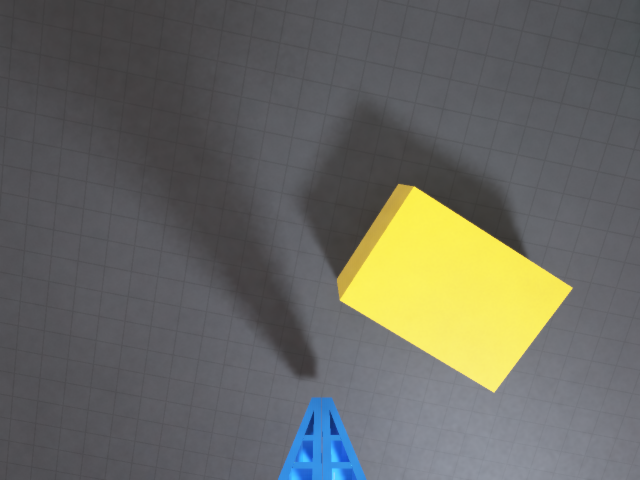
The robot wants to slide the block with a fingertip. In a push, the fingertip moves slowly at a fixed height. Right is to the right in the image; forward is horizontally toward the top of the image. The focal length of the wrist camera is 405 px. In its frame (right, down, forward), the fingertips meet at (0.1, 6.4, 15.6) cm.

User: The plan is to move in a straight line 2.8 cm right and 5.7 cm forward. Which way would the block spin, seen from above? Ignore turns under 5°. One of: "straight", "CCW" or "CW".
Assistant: CW

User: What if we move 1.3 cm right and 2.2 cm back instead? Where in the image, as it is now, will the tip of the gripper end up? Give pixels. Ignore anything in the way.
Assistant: (354, 458)

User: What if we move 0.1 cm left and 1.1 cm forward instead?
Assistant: (319, 380)

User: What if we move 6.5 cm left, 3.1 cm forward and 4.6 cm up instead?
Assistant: (72, 398)
